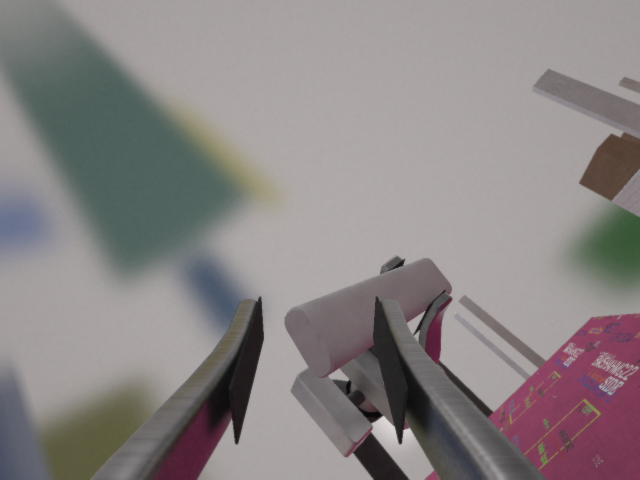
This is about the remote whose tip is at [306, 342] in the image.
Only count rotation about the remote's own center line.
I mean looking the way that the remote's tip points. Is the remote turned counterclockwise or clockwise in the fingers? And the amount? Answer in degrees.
counterclockwise, 16.4 degrees
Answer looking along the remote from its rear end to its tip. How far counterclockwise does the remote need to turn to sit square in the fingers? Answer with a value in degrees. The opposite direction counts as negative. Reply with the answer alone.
-16.4
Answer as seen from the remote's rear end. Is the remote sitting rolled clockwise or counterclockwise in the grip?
counterclockwise
